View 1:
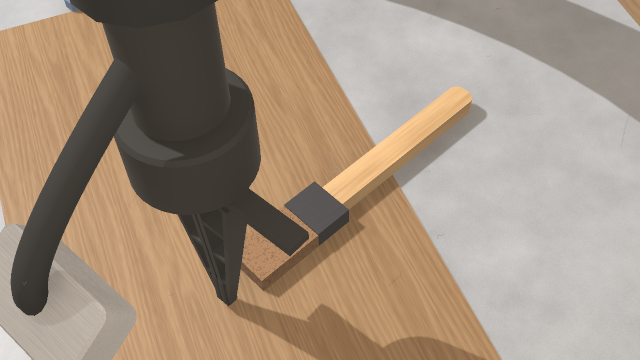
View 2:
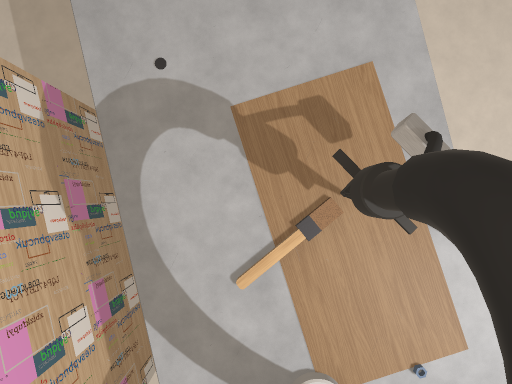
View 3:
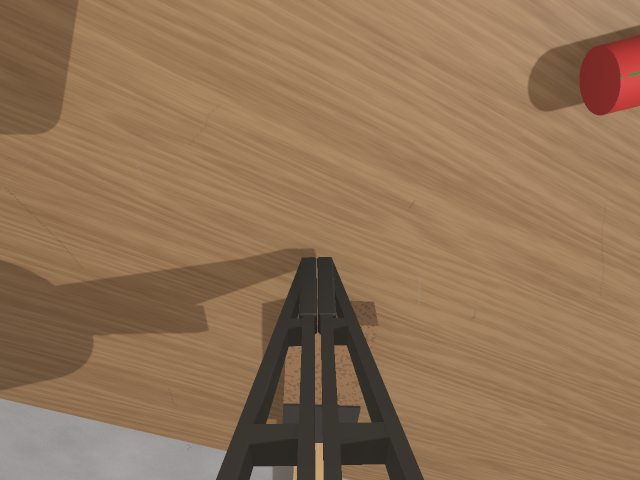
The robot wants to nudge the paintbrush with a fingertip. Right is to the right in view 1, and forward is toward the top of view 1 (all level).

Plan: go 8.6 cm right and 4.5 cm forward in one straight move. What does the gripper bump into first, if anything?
The paintbrush
